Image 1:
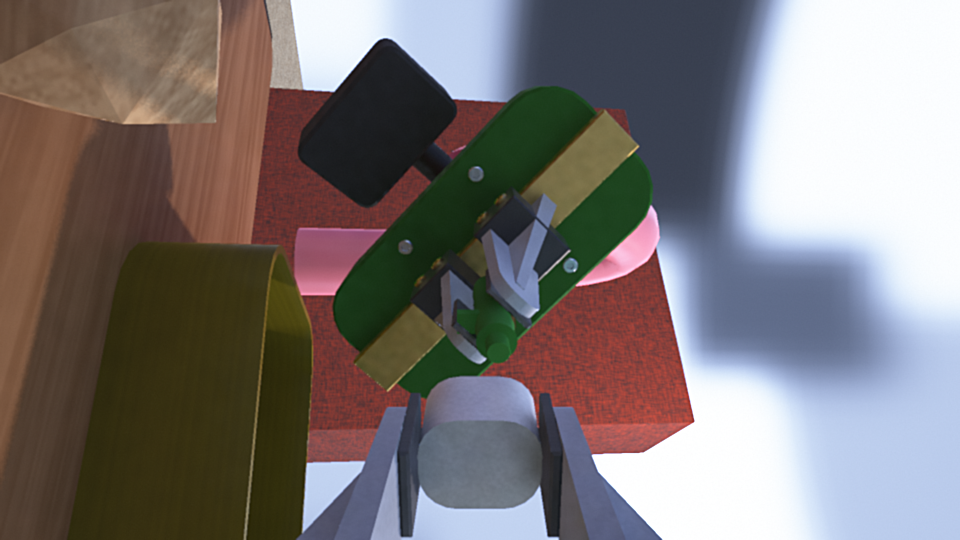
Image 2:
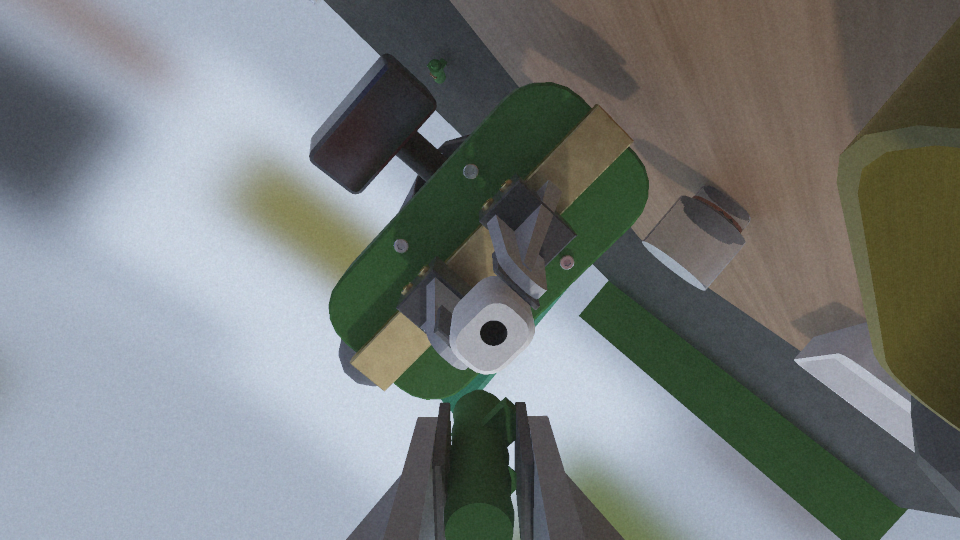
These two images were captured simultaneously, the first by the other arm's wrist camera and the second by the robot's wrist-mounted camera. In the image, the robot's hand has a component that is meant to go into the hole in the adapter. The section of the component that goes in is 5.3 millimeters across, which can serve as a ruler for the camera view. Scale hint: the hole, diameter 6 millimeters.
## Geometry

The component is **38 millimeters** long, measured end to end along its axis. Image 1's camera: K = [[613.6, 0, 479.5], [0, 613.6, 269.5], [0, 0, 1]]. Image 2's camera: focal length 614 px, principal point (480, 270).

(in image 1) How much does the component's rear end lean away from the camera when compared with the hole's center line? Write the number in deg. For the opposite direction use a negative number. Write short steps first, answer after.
Tip at (498, 353)
30 mm back along its center line: (490, 301)
If it were straight, that would be at (495, 305)
The difference has a component of 4.2 px toward the camera
At about 3.57 px/mm, that's 4.2 / 3.57 = 1.2 mm
Its rear end leans asin(1.2 / 30) = 2° that way, so its tip points away from the camera
=> -2
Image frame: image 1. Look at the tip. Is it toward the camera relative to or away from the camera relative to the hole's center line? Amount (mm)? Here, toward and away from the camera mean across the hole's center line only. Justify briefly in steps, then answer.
Image 1: tip at (498, 353), hole at (474, 409)
Image 2: tip at (479, 401), hole at (493, 333)
Let g be the gap along the axis, d the offset away from image 1's camera, and s the offset to the right in image 1
s ≈ 5.0 mm
In image 1 it looks 12.1 mm out along the axis: 0.5 g - 0.87 d + 0.04 s = 12.1
In image 2 it looks 12.7 mm out along the axis: 0.37 g + 0.69 d + 0.61 s = 12.7
Solving: g = 24.9 mm, d = 0.6 mm
=> away, 0.6 mm
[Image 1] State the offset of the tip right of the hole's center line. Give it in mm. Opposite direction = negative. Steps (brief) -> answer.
Tip at (498, 353), hole at (474, 409)
Gap along the axis ≈ 24.7 mm
Pushed straight in, it lands at (502, 411)
Its miss has a component of 28.2 px right
Scale that way ≈ 5.6 px/mm
Offset = 28.2 / 5.6 = 5.0 mm
=> 5.0
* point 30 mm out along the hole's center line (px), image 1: (475, 342)
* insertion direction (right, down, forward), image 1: [0.00, 0.29, -0.96]
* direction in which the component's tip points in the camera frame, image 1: [0.04, 0.33, -0.94]
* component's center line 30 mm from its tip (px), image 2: (479, 494)
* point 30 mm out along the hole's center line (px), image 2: (497, 396)
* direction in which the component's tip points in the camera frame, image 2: [0.00, -0.22, 0.97]
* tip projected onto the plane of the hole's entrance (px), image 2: (479, 349)
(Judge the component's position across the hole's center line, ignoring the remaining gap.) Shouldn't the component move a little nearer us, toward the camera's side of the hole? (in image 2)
Yes
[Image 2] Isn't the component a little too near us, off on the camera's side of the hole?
No
